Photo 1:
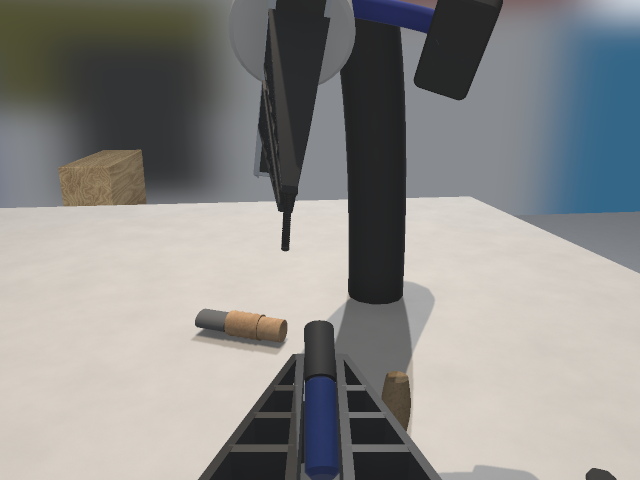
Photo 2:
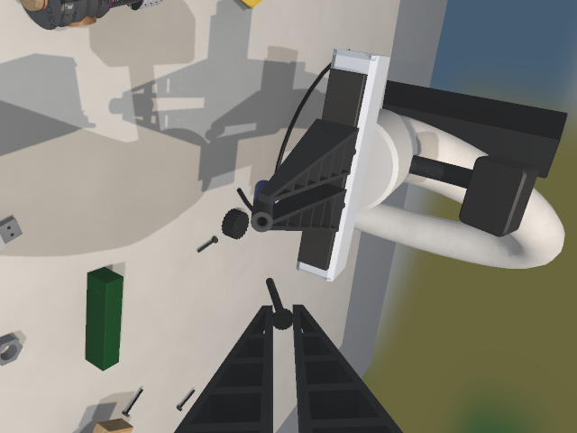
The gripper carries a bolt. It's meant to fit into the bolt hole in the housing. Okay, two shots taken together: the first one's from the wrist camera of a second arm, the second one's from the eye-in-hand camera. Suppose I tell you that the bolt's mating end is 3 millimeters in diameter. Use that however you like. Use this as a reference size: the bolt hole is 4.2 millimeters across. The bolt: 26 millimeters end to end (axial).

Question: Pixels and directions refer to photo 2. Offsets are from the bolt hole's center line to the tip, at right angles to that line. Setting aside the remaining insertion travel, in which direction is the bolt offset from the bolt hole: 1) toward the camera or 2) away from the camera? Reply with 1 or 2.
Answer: 2
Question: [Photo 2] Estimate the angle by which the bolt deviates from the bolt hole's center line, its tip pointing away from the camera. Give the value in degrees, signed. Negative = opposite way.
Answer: 1
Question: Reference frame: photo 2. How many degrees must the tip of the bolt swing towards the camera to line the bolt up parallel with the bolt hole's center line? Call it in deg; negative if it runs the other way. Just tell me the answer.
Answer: 1
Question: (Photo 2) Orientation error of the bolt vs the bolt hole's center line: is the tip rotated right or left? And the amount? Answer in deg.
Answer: 11° left
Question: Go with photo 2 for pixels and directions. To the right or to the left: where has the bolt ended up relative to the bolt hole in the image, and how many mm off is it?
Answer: To the right, 4.1 mm
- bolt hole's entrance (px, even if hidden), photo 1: [319, 328]
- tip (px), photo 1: [285, 249]
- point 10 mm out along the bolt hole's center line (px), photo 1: [318, 302]
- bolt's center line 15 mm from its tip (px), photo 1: [287, 213]
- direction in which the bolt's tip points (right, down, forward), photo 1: [-0.01, 0.86, -0.51]
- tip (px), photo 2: [269, 280]
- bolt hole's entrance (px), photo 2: [261, 222]
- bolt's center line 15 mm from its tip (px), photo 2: [276, 302]
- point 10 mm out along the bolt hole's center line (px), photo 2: [261, 232]
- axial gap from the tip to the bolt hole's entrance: 28.6 mm
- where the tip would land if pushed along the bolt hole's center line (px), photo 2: [270, 246]
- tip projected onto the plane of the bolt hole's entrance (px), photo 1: [283, 320]
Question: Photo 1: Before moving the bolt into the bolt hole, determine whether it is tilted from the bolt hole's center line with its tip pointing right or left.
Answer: left
